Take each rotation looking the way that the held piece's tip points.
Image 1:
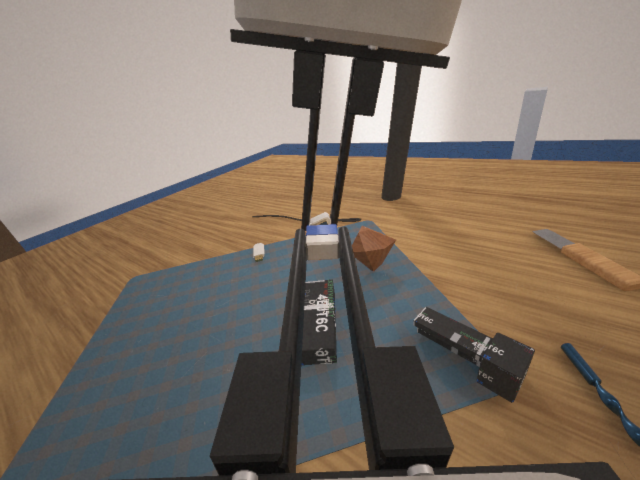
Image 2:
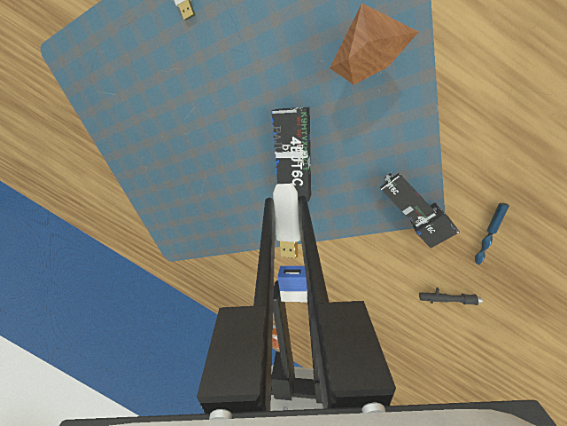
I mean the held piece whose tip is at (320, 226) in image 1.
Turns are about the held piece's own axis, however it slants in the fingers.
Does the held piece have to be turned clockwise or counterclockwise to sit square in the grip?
counterclockwise
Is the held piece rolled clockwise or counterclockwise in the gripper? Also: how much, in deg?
clockwise, 31.0 degrees
